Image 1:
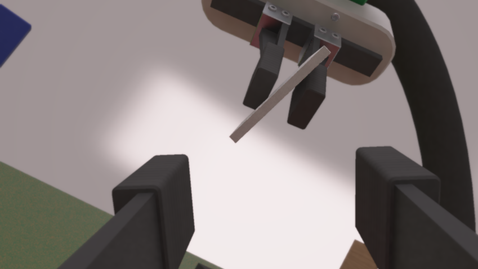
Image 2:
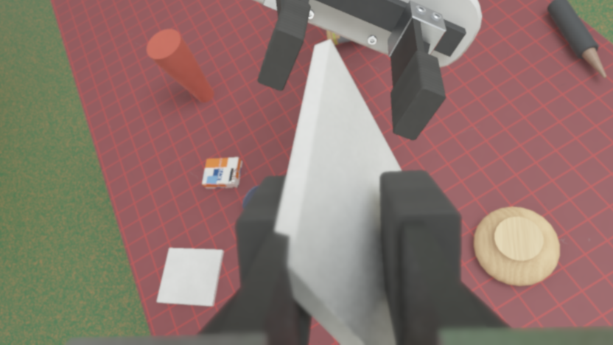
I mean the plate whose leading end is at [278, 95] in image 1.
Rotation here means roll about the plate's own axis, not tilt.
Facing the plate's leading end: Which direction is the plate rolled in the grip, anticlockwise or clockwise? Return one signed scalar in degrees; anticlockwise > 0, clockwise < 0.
-23
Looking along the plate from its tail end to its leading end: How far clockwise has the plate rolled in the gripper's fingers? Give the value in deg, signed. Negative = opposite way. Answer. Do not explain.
-23
